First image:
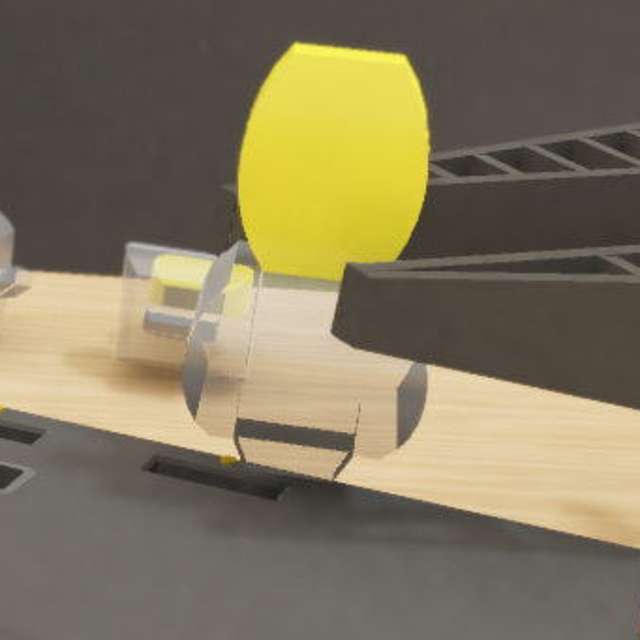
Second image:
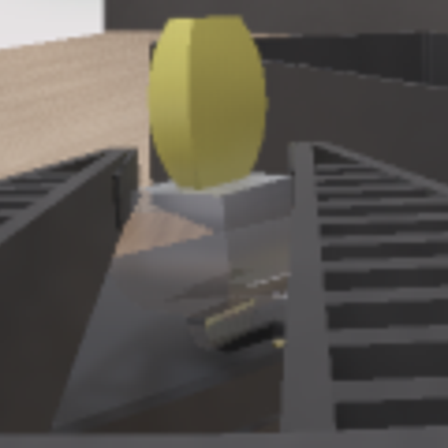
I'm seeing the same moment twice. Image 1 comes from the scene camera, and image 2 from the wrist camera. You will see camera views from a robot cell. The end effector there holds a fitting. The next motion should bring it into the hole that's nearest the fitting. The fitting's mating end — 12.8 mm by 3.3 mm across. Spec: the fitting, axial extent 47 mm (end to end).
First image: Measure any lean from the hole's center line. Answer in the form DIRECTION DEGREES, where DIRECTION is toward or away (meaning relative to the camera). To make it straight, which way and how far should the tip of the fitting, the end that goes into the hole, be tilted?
toward 4
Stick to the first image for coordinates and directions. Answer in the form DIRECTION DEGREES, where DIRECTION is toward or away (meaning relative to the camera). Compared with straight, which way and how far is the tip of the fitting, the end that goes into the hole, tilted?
away 4
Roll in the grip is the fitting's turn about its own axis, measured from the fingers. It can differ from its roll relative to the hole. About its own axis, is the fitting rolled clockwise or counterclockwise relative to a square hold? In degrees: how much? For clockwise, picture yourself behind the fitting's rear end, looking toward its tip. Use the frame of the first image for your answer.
Clockwise, 31°
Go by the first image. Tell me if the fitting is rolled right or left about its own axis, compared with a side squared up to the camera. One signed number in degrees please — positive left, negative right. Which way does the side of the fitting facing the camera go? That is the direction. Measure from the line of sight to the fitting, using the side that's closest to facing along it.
-1
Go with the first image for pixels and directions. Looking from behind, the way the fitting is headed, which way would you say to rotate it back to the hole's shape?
Clockwise.
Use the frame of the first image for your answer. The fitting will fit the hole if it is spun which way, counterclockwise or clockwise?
clockwise
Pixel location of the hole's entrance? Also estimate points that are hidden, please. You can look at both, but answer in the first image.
(215, 477)
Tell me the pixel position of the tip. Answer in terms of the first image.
(289, 471)
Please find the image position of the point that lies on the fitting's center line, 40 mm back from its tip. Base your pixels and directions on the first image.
(340, 117)
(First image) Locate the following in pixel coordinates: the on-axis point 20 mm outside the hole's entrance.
(240, 303)
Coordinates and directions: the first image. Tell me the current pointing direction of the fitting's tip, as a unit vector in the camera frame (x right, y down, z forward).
[-0.07, 0.93, 0.36]
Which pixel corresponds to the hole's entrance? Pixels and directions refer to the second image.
(252, 335)
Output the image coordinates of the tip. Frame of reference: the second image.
(224, 339)
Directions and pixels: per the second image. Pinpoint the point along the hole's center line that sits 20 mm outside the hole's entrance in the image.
(251, 208)
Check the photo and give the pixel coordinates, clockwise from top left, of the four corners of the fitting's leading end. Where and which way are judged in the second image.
(198, 346), (235, 329), (249, 331), (212, 349)
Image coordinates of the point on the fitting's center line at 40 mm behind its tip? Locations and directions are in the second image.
(207, 64)
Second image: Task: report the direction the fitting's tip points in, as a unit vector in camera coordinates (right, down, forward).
[0.05, 0.99, 0.11]
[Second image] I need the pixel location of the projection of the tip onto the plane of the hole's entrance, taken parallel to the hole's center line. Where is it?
(224, 351)
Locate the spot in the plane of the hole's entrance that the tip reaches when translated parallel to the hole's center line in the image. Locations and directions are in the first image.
(286, 487)
